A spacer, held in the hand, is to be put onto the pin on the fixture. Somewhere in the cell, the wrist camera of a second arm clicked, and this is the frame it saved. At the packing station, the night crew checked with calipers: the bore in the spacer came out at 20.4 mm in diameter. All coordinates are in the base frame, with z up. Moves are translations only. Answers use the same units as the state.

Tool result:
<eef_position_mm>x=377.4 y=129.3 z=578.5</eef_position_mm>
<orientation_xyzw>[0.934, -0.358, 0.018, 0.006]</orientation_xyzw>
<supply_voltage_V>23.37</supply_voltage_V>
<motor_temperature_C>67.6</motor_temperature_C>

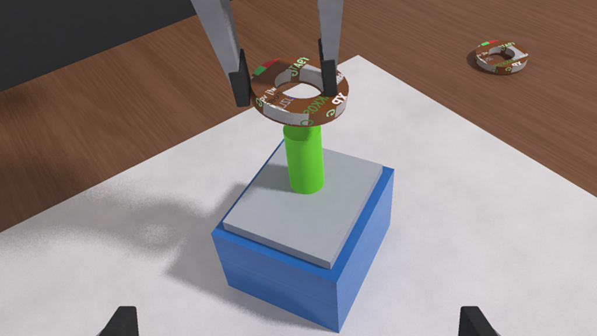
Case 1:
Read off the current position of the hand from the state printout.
x=377.4 y=129.3 z=578.5
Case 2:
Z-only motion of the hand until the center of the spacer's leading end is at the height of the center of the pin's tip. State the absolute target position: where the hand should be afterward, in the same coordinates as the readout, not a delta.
x=377.4 y=129.3 z=556.5
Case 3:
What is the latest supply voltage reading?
23.37 V
